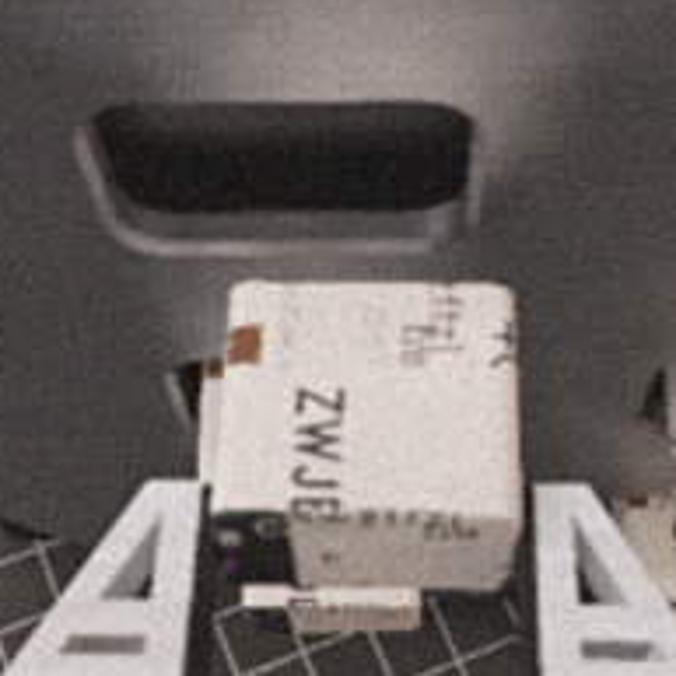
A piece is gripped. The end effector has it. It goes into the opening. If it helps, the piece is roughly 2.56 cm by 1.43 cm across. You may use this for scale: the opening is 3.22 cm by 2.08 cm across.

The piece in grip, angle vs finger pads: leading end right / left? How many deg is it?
0°

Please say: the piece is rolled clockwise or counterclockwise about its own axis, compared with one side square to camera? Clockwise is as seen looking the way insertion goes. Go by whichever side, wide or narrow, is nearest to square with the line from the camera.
Counterclockwise

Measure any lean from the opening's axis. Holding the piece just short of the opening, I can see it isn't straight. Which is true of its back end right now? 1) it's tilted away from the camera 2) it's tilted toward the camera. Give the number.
2

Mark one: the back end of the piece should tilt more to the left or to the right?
right

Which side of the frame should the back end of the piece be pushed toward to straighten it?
Right

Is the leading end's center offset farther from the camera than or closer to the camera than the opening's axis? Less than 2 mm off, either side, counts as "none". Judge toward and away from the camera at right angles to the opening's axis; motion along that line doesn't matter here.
Farther

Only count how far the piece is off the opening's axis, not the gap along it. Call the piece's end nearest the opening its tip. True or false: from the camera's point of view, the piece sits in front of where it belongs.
False

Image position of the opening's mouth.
(285, 185)

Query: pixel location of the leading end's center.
(373, 329)

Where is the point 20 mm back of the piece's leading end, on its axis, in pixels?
(368, 514)

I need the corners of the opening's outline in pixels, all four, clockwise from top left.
(71, 111), (478, 107), (465, 247), (124, 251)

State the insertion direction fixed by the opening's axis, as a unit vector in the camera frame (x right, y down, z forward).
[-0.01, -0.95, 0.32]

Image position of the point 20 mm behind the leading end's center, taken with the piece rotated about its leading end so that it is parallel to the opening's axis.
(374, 529)

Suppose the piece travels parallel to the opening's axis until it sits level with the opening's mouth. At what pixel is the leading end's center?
(372, 263)
